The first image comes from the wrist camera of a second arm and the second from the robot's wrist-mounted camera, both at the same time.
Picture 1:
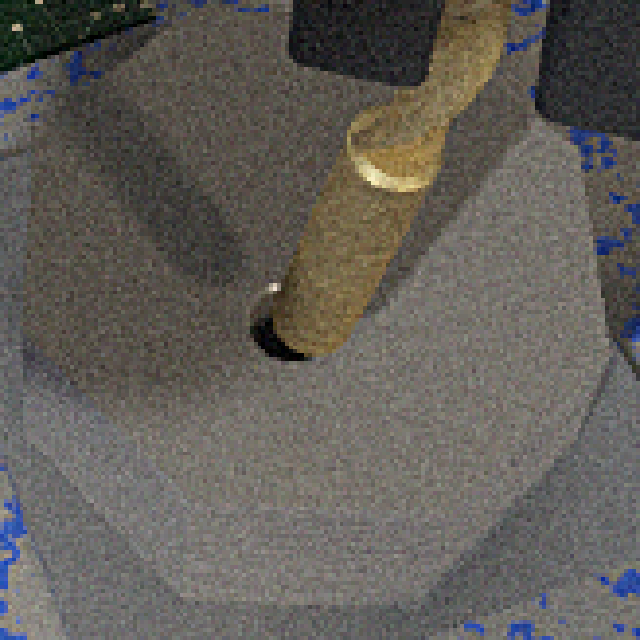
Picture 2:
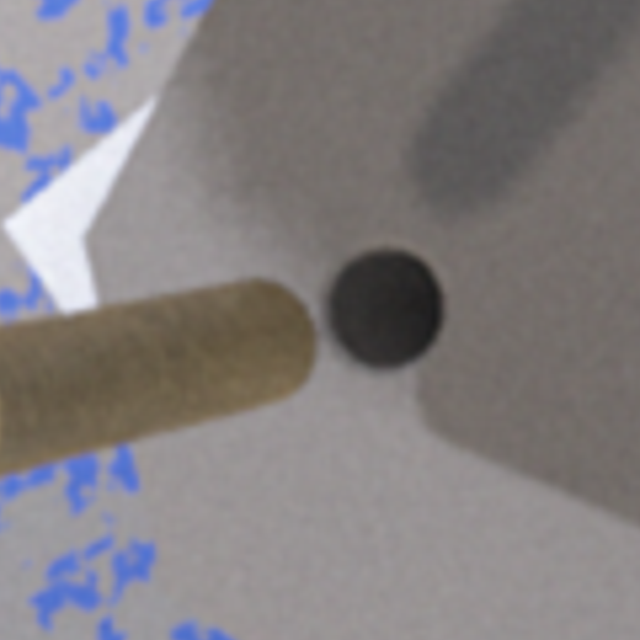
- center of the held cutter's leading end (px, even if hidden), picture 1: (310, 319)
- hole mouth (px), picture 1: (289, 322)
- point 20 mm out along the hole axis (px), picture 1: (307, 215)
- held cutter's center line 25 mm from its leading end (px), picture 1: (364, 209)
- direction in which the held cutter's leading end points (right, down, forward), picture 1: [-0.07, 0.56, 0.83]
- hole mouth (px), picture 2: (383, 308)
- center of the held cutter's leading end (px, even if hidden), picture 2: (266, 340)
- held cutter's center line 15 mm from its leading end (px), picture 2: (148, 367)
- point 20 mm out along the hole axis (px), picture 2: (273, 298)
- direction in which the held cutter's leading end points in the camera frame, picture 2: [0.34, -0.15, 0.93]
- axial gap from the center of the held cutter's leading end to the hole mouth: 9.4 mm
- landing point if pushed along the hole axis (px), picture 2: (317, 342)
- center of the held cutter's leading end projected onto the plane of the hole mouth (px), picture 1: (301, 367)
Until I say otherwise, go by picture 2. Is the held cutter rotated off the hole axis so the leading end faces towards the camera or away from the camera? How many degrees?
5° towards
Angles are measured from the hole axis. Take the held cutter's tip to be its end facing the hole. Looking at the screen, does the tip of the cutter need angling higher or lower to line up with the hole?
Lower
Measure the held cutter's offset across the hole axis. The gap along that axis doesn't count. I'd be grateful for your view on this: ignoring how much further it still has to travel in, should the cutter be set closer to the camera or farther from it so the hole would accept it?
closer
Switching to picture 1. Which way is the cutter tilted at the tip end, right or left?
Left
